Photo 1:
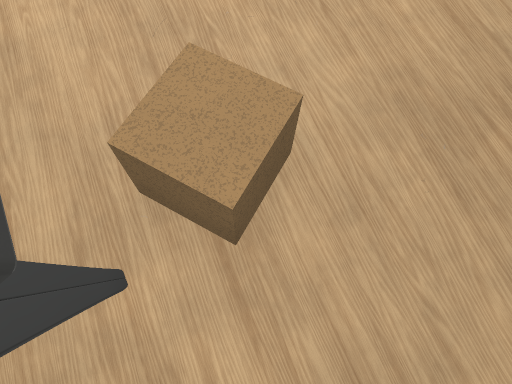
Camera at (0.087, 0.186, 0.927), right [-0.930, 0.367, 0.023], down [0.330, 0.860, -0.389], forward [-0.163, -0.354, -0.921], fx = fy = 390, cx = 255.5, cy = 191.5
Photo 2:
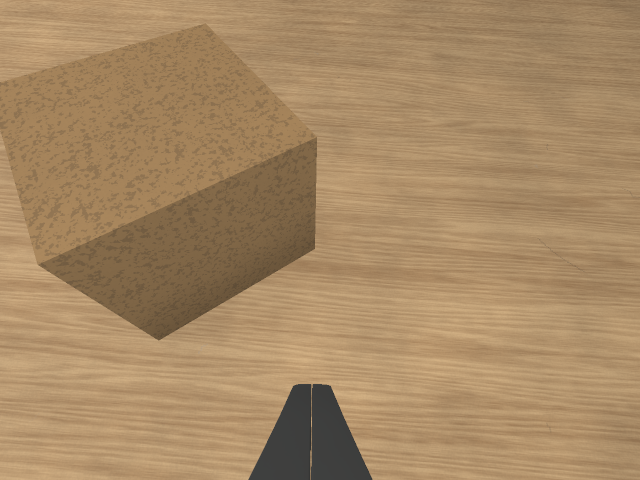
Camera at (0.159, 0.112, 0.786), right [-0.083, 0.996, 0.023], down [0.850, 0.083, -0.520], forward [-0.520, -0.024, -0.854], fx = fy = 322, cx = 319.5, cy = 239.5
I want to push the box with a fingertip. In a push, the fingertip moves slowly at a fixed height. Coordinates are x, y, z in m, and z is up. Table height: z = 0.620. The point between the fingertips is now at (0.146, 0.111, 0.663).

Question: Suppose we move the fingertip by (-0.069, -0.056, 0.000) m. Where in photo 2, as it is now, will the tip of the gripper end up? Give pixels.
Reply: (205, 216)

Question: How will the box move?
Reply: It slides along with almost no turn.

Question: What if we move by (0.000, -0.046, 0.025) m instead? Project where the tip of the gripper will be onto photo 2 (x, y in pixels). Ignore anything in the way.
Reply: (151, 364)

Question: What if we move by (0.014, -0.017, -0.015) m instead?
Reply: (262, 433)

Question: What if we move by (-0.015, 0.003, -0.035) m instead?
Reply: (321, 364)

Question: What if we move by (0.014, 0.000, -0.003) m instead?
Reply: (308, 436)

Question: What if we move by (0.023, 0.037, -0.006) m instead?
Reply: (417, 478)
